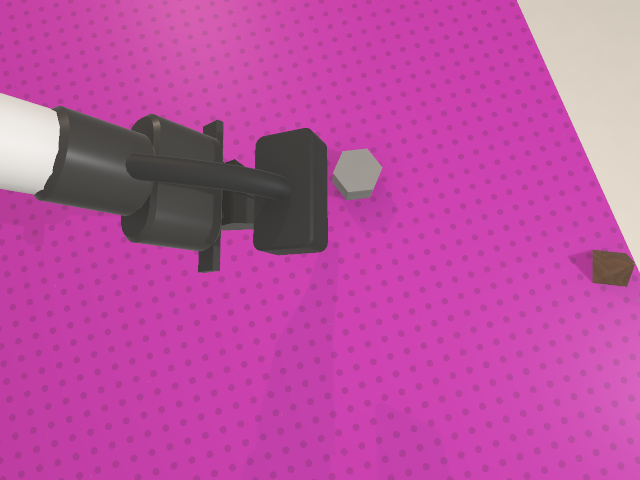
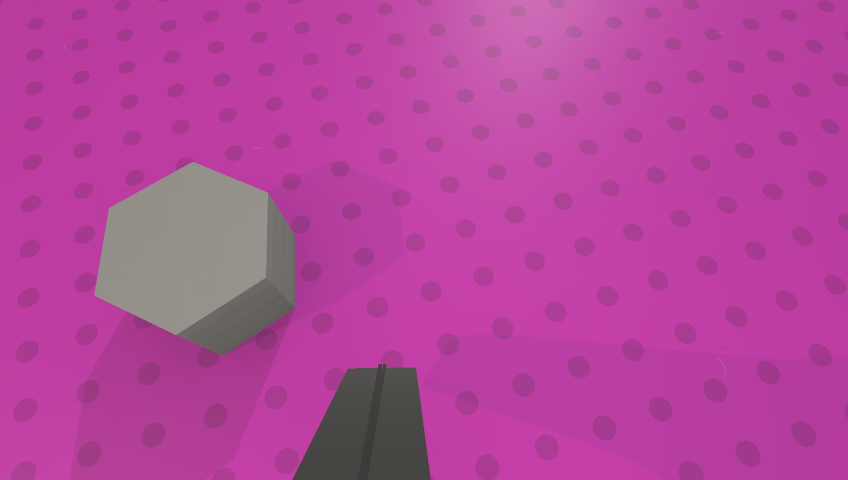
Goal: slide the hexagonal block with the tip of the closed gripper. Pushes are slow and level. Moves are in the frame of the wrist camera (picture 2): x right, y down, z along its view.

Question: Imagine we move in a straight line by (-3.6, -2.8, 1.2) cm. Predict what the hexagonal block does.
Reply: It slides, and turns counterclockwise by about 10° (seen from above).
